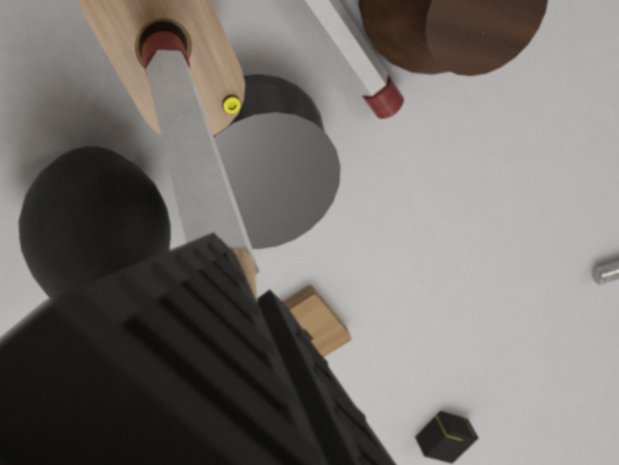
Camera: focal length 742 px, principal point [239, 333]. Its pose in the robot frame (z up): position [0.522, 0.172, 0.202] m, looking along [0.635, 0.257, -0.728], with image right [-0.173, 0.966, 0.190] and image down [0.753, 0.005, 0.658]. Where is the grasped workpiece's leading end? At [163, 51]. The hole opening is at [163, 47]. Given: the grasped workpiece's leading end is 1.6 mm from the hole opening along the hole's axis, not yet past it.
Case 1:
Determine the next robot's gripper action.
It's lined up and straight, so guide it straight in.
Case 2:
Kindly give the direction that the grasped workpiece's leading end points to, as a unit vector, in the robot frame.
[0.00, 0.01, -1.00]
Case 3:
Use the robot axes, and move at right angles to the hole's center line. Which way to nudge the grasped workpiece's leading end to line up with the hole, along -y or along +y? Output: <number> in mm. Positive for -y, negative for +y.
-0.3
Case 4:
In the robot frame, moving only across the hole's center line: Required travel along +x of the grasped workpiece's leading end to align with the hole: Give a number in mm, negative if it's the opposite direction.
-0.3
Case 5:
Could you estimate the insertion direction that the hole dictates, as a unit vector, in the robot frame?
[0.00, 0.00, -1.00]
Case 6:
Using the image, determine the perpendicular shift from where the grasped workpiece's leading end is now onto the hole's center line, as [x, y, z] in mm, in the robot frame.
[-0.3, 0.3, 0.0]
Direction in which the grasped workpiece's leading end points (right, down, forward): [-0.19, -0.65, 0.73]
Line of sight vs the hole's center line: 21 degrees
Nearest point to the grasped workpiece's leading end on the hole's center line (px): [164, 50]
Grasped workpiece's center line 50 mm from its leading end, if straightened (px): [196, 163]
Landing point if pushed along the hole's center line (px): [162, 49]
